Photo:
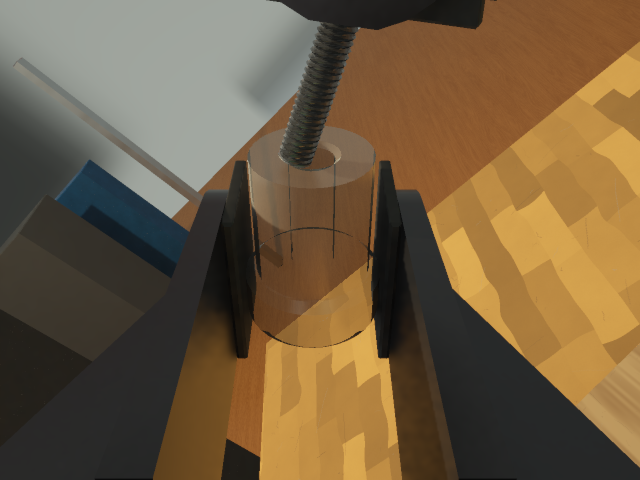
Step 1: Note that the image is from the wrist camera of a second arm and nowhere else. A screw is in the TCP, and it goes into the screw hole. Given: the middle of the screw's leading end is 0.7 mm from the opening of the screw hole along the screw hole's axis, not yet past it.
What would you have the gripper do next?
Swing the screw's back end 18 degrees left, pivoting on its tip. Move the screw 2 mm right and 2 mm away from the camera. Then slide it straight in.

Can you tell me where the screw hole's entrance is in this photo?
[311, 154]

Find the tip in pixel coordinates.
[294, 159]

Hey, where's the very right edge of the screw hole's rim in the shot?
[335, 153]

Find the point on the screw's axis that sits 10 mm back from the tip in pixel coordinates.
[322, 76]

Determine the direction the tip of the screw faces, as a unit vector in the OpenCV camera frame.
[-0.30, 0.78, 0.55]

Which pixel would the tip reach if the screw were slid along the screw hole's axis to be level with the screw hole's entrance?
[294, 164]

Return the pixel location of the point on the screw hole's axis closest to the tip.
[311, 148]
